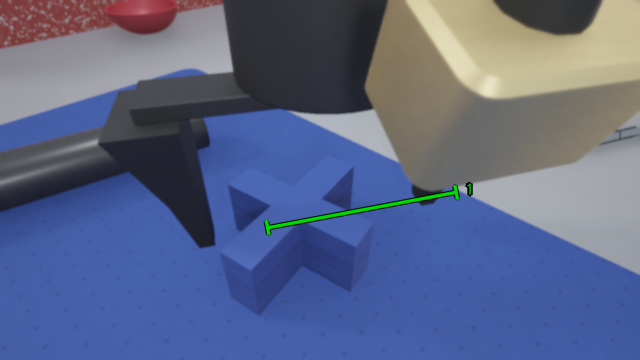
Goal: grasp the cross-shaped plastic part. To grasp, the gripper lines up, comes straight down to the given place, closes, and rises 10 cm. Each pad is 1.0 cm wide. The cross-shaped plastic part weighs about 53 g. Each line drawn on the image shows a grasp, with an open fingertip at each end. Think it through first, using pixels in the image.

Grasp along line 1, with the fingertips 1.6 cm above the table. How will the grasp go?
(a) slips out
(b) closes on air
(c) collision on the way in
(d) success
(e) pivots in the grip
Open fingertips: (267, 227) and (456, 192)
Way in: a finger hits the cross-shaped plastic part at (264, 202).
Answer: c
